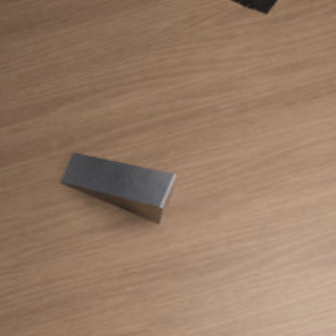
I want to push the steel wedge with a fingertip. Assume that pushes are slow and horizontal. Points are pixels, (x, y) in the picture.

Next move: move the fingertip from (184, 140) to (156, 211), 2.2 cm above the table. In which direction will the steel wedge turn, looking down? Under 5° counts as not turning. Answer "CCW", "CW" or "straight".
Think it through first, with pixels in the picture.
In the picture, it goes mostly down.
The center of mass is at (130, 188).
The push's line passes right of the center of mass.
Pushing down, right of the center of mass, turns it clockwise.
Answer: CW
